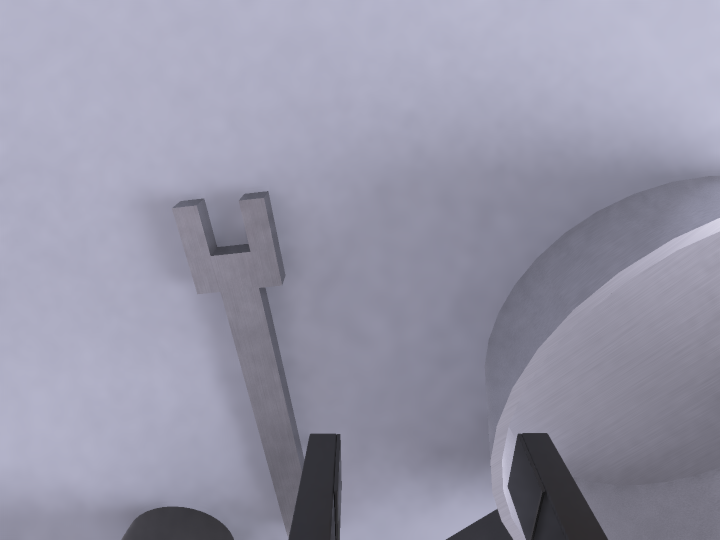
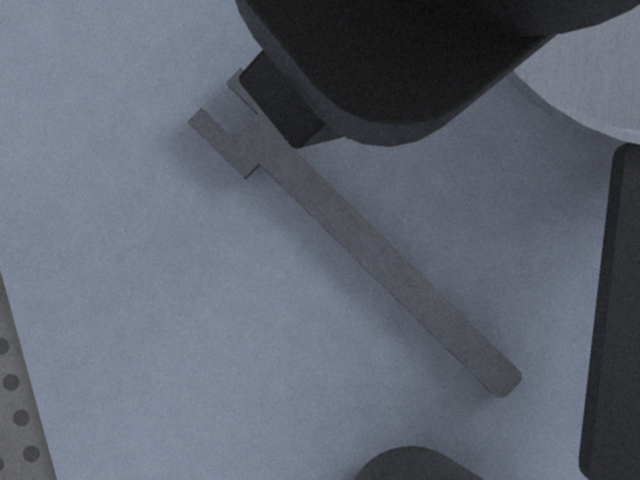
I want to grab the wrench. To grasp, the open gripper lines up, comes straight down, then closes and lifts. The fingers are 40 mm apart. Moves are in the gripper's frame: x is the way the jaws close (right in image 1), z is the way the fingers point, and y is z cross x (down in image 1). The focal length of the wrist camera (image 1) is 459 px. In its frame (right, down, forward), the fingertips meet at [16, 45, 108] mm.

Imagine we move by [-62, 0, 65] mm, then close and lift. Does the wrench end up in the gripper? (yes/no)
yes
